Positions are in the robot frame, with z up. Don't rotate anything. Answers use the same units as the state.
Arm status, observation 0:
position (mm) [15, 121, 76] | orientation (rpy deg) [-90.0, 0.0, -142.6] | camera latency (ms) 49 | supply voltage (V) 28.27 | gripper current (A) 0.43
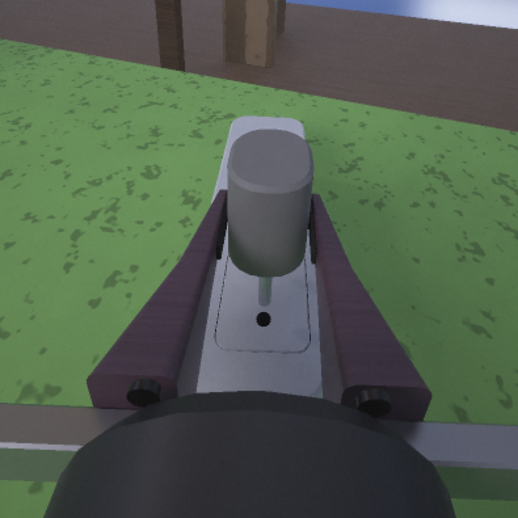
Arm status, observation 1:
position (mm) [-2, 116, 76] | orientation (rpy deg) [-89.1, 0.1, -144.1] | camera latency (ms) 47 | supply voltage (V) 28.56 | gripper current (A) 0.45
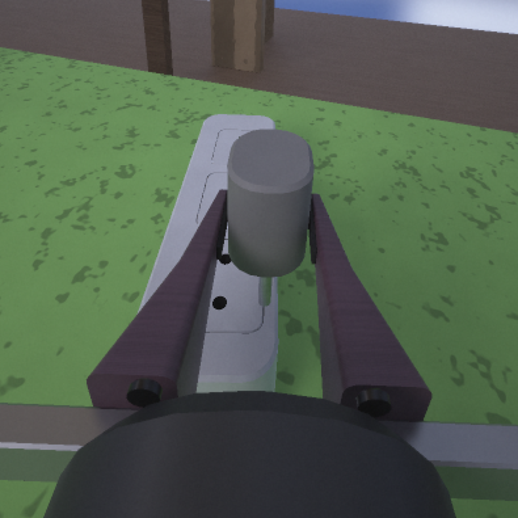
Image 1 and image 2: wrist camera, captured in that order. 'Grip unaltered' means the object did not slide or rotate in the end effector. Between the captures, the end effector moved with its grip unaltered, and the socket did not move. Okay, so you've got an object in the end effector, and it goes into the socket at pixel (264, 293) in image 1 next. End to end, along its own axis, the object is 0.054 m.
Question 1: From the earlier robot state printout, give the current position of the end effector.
[-2, 116, 76]
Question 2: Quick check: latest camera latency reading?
47 ms
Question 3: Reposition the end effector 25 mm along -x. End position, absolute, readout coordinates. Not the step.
[-27, 116, 76]
